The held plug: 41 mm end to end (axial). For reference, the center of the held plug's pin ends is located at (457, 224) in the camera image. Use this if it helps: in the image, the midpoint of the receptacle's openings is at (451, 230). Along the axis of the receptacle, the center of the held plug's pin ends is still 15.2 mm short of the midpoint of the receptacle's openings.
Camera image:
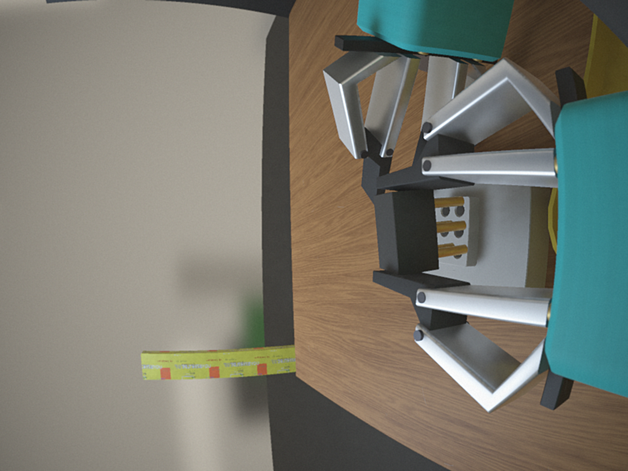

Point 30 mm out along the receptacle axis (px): (412, 228)

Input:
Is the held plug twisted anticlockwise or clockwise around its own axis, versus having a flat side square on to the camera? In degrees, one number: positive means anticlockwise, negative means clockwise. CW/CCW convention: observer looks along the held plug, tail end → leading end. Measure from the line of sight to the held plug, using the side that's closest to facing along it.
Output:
-5
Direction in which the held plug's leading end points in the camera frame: [0.98, -0.11, 0.14]

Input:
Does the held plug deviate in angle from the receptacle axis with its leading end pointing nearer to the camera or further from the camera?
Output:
Nearer
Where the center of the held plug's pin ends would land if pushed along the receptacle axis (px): (475, 226)
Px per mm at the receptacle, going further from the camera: 1.2

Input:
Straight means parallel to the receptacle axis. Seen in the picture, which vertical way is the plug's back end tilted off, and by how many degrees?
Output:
Down, 8°

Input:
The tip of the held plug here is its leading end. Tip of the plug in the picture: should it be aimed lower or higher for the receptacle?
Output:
lower

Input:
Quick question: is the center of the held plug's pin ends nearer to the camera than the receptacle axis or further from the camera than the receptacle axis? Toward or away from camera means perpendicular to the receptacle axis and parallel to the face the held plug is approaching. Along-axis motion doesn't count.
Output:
Nearer

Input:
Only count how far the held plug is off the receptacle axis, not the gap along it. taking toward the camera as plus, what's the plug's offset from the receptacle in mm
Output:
+18.7 mm
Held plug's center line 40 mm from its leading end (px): (386, 233)
